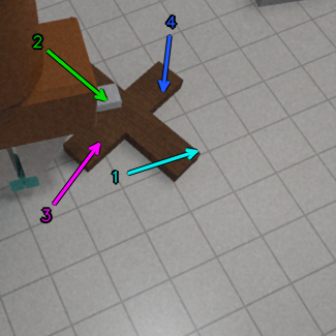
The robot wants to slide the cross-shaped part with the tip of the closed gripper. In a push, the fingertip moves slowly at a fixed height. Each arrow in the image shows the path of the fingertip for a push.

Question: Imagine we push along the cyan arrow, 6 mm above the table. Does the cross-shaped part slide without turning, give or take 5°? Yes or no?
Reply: No
